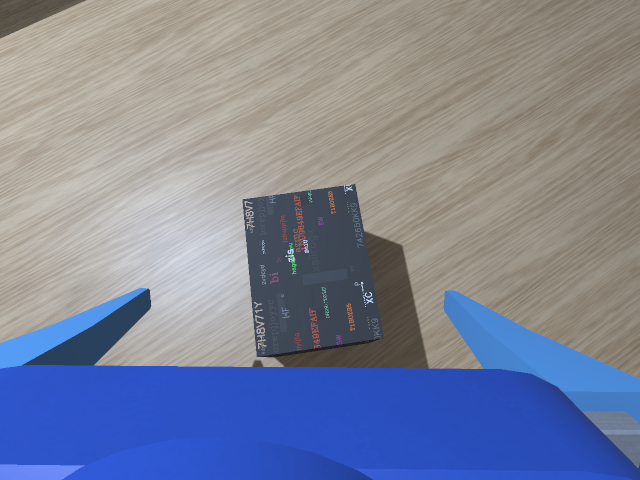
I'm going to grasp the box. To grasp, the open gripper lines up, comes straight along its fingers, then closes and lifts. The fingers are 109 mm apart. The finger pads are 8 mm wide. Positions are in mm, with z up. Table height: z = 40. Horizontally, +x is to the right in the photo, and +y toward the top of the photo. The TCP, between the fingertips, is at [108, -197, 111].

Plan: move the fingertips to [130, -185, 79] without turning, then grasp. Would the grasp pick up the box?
Yes.

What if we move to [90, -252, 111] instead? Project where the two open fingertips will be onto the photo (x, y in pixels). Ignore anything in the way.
[72, 463] and [403, 467]

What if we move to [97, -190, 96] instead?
[141, 287] and [403, 289]
